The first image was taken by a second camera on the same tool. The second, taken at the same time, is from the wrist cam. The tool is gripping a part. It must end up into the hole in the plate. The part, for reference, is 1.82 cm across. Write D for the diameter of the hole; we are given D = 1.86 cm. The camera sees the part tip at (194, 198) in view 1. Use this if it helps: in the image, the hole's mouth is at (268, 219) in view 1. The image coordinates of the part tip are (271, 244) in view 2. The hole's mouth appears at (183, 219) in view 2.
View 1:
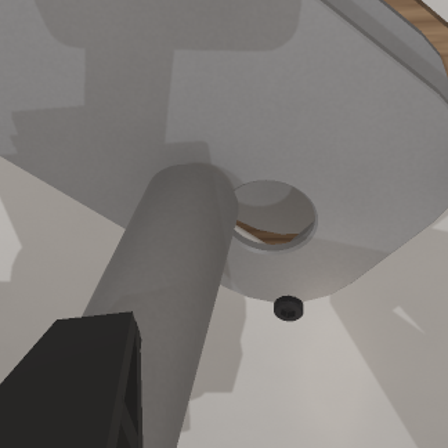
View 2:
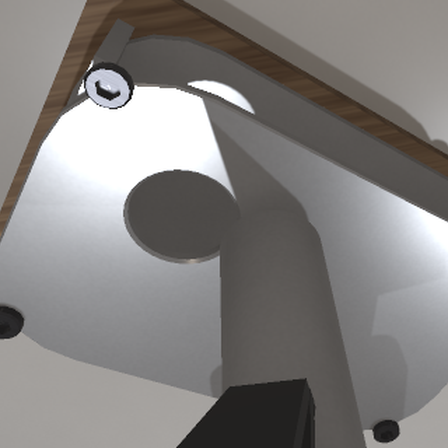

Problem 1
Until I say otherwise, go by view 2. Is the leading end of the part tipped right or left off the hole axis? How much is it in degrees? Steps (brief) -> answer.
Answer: Leading end at (271, 244)
30 mm back along its center line: (285, 367)
If it were straight, that would be at (276, 359)
The difference has a component of 10.2 px right
At about 6.9 px/mm, that's 10.2 / 6.9 = 1.5 mm
Its back end leans asin(1.5 / 30) = 3° that way, so its leading end points left
Final answer: 3° left

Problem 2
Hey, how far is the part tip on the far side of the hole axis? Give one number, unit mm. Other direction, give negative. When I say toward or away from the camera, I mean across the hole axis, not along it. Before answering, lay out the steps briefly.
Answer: View 2: leading end at (271, 244), hole at (183, 219)
View 1: leading end at (194, 198), hole at (268, 219)
Let g be the gap along the axis, d the offset away from view 2's camera, and s the offset to the right in view 2
s ≈ 15.4 mm
In view 2 it looks 2.0 mm out along the axis: 0.54 g + 0.84 d - 0.1 s = 2.0
In view 1 it looks -2.1 mm out along the axis: 0.66 g - 0.75 d - 0.11 s = -2.1
Solving: g = 2.4 mm, d = 2.7 mm
Final answer: 2.7

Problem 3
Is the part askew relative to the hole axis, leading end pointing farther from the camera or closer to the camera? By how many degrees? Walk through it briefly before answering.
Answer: If it were straight, the part would be seen about 34° from end-on
It's seen about 38° from end-on
Its back end leans 38 - 34 = 4° farther from the camera, so its leading end points closer to the camera
Final answer: 4° closer
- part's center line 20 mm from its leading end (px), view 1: (168, 267)
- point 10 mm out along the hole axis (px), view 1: (264, 254)
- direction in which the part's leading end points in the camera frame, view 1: [0.16, -0.56, 0.81]
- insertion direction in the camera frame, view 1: [0.12, -0.62, 0.78]
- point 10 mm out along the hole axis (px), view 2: (178, 251)
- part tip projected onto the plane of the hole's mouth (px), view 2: (270, 236)
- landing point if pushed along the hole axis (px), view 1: (196, 190)

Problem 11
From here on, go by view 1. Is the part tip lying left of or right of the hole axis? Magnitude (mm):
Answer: 15.2 mm left
